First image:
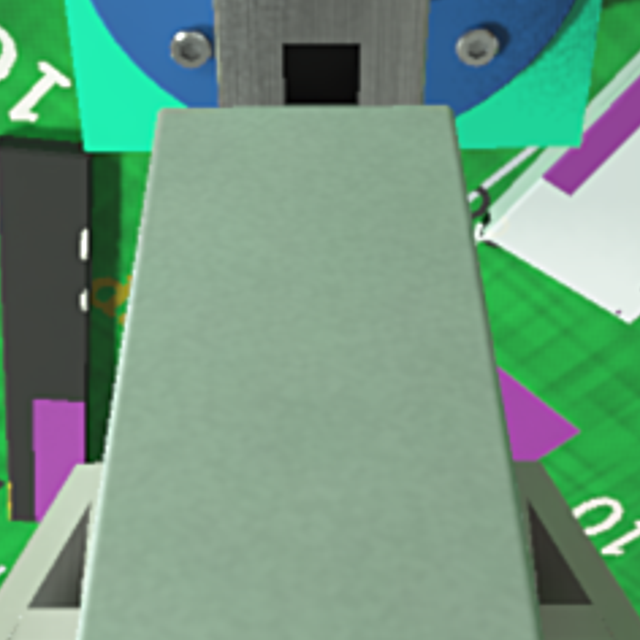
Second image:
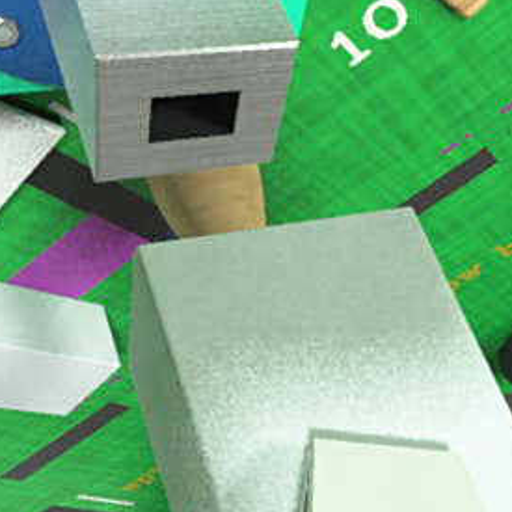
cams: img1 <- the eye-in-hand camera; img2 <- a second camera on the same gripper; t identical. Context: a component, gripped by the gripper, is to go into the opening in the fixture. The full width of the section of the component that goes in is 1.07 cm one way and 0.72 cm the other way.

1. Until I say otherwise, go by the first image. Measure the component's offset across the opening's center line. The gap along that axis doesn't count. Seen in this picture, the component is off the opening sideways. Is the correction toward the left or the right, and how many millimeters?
Toward the right, 1.6 mm

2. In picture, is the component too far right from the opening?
No

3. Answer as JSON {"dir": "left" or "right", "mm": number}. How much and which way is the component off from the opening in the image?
{"dir": "left", "mm": 1.6}
